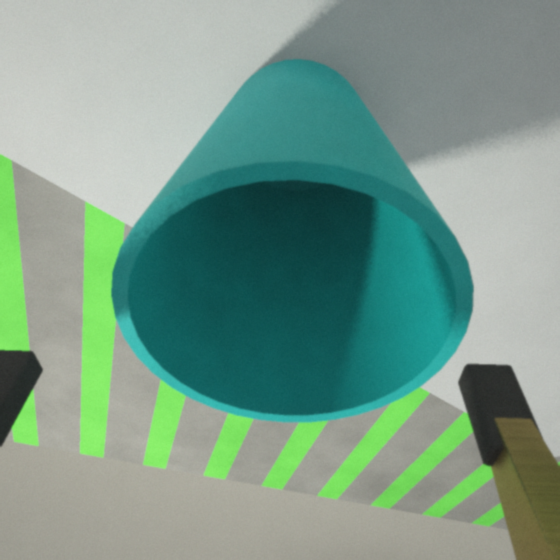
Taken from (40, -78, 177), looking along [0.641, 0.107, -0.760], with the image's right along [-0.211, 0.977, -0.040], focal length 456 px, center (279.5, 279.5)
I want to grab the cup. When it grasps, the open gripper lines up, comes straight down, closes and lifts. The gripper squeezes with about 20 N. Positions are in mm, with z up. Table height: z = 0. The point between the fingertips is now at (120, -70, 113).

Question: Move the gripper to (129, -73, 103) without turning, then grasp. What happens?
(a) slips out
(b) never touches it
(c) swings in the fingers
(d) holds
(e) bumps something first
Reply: e

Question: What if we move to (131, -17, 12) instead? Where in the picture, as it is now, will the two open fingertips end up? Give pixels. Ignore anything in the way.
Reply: (279, 209) and (504, 213)

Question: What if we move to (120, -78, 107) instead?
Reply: (15, 335) and (420, 347)
